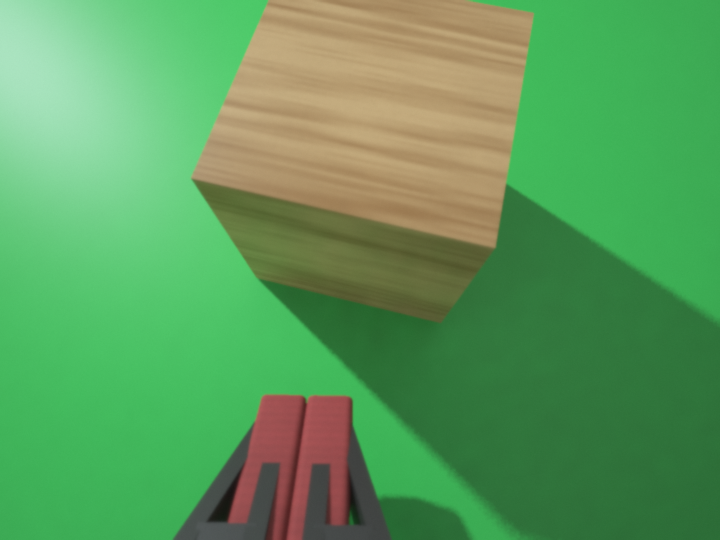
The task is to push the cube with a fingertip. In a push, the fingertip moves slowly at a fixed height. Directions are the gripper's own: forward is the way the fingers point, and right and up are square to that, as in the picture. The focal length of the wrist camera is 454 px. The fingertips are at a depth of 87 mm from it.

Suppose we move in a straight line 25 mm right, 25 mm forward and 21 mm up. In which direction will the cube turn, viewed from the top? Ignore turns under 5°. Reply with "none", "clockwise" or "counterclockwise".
counterclockwise

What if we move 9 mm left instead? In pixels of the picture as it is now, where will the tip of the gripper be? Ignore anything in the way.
[259, 410]

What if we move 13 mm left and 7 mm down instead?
[243, 434]

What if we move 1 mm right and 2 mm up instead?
[311, 403]
